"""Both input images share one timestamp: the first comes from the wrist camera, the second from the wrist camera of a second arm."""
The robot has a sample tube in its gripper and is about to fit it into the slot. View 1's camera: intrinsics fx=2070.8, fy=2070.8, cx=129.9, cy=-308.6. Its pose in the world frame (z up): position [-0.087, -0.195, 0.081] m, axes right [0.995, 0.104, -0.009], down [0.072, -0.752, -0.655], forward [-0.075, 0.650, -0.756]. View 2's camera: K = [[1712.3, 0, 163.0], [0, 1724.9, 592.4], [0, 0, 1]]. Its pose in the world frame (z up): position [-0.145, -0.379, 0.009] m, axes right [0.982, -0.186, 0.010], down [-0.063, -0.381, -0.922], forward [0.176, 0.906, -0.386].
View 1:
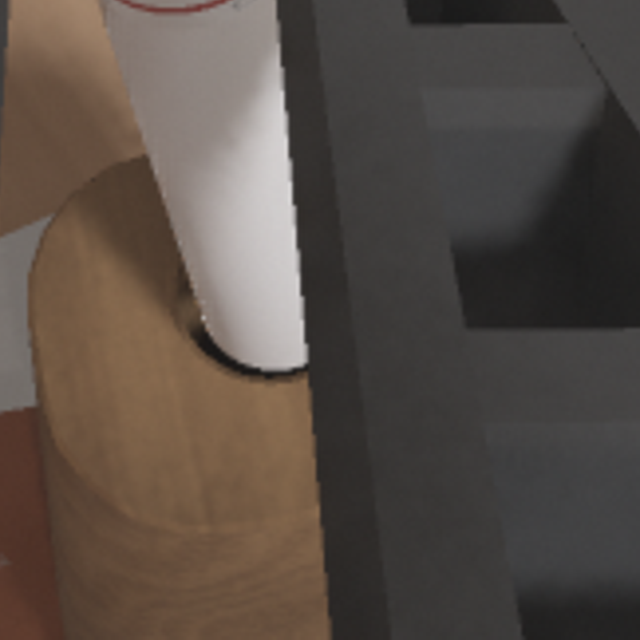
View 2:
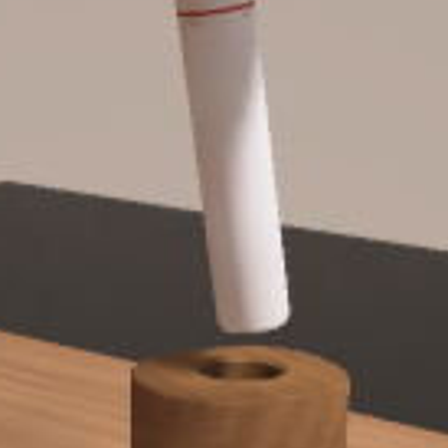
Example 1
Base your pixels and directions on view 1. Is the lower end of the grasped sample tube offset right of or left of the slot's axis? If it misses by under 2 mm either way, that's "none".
none
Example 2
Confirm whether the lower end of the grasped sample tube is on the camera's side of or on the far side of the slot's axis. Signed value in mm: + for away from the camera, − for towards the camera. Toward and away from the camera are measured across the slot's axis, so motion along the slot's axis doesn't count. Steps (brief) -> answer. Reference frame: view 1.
View 1: lower end at [279, 298], slot at [266, 286]
View 2: lower end at [254, 323], slot at [240, 368]
Let g be the gap along the axis, d the offset away from view 1's camera, and s the offset to the right in view 1
s ≈ 1.0 mm
In view 1 it looks -0.7 mm out along the axis: 0.42 g + 0.91 d - 0.01 s = -0.7
In view 2 it looks 6.7 mm out along the axis: 0.96 g + 0.26 d + 0.05 s = 6.7
Solving: g = 8.2 mm, d = -4.5 mm
Answer: -4.5
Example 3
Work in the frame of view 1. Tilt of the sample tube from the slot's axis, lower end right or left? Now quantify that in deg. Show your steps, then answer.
Lower end at [279, 298]
30 mm back along its center line: [220, 71]
If it were straight, that would be at [302, 70]
The difference has a component of 82.3 px left
At about 17.58 px/mm, that's 82.3 / 17.58 = 4.7 mm
Its top leans asin(4.7 / 30) = 9° that way, so its lower end points right
Answer: Right, 9°
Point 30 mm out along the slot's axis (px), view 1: [286, 72]
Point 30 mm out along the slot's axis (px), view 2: [246, 168]
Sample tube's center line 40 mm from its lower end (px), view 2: [220, 46]
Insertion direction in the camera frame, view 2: [-0.01, 0.92, 0.39]
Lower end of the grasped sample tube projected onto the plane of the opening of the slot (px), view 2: [252, 375]
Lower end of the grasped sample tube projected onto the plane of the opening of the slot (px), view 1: [274, 348]
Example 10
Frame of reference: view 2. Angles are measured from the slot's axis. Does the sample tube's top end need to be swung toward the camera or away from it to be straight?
The top end needs to be swung away from the camera.
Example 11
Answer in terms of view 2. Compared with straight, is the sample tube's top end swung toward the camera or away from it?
The top end is swung toward the camera.
